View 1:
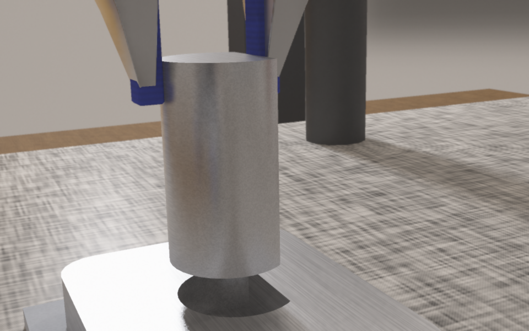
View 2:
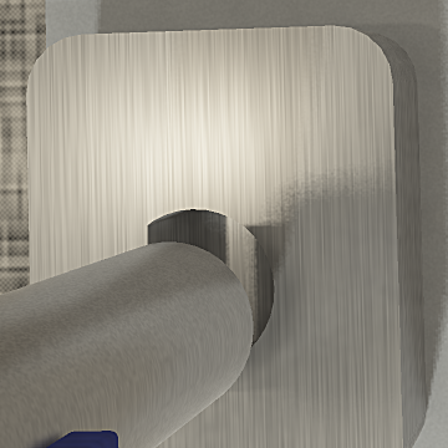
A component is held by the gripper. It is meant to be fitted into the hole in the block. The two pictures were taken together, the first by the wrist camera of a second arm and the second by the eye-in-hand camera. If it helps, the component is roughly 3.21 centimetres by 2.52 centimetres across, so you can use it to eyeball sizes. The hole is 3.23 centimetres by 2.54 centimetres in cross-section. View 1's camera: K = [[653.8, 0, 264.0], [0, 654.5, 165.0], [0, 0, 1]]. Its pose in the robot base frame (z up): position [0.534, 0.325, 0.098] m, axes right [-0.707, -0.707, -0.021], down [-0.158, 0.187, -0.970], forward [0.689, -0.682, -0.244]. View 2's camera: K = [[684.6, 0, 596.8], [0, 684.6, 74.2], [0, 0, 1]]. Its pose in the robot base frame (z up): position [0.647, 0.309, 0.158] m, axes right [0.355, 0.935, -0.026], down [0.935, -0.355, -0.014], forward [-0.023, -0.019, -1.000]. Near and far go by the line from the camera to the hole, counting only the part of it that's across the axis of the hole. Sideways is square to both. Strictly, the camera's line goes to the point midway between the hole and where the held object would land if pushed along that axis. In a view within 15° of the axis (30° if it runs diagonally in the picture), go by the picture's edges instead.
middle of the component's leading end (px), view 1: (228, 254)
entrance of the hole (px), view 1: (237, 289)
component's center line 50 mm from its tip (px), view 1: (221, 70)
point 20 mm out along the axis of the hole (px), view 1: (234, 219)
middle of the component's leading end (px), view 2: (168, 327)
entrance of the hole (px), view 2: (194, 290)
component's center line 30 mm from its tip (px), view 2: (31, 402)
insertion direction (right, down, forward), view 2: [0.03, 0.01, 1.00]
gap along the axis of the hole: 8.6 mm
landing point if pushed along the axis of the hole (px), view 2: (196, 312)
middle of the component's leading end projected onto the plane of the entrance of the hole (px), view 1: (229, 283)
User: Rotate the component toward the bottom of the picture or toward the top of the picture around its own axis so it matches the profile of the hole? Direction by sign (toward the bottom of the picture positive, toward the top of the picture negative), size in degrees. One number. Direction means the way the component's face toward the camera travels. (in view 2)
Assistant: 0
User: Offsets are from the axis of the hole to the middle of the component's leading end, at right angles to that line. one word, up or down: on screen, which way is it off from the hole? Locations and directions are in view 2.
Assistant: down
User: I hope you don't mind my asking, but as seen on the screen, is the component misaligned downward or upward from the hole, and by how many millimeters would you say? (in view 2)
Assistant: Downward, 4.1 mm
